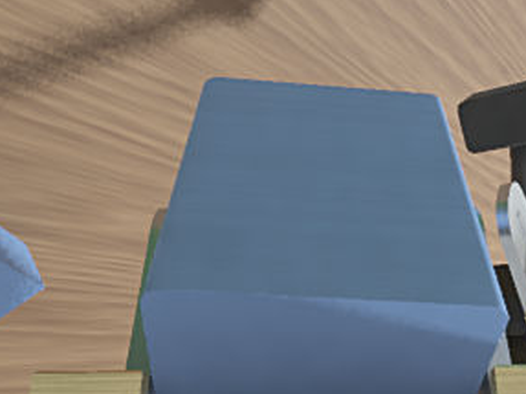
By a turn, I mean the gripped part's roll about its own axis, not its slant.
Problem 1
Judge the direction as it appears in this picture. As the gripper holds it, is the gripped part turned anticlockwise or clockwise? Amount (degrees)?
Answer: Clockwise, 5.0°

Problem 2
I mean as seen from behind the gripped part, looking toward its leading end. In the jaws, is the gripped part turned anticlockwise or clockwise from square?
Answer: Clockwise

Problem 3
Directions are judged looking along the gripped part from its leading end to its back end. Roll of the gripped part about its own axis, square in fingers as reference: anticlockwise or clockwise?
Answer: Anticlockwise
